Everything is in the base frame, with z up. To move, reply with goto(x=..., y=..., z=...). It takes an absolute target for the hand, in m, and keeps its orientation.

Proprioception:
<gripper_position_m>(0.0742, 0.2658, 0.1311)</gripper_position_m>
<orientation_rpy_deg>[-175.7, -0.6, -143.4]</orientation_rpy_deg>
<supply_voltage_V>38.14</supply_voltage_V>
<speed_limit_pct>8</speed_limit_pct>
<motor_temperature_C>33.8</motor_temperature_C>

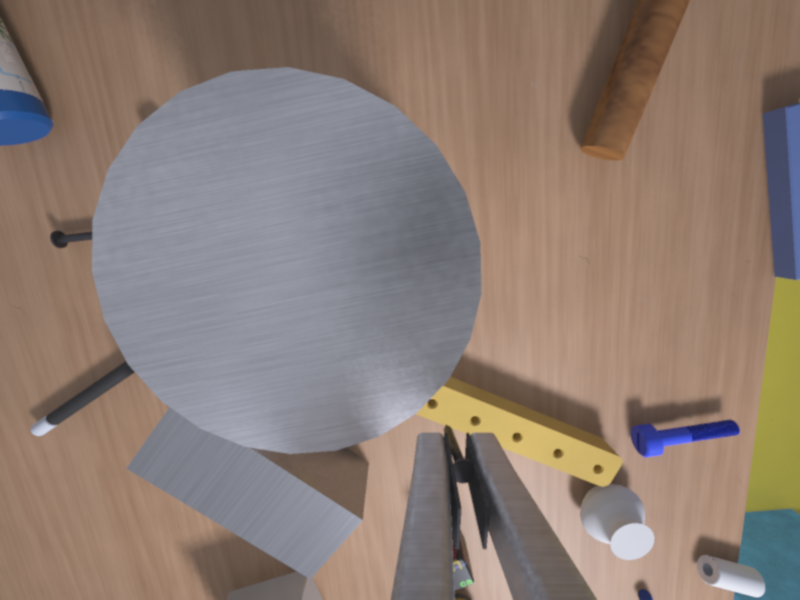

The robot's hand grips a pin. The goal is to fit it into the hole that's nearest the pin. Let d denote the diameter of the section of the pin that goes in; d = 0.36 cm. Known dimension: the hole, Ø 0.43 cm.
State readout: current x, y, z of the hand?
(0.0742, 0.2658, 0.1311)
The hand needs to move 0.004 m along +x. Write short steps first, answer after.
Now at (0.0742, 0.2658, 0.1311)
Move by (0.0040, 0.0000, 0.0000)
x: 0.0742 + 0.0040 = 0.0782
y: 0.2658 + 0.0000 = 0.2658
z: 0.1311 + 0.0000 = 0.1311
Answer: goto(x=0.0782, y=0.2658, z=0.1311)
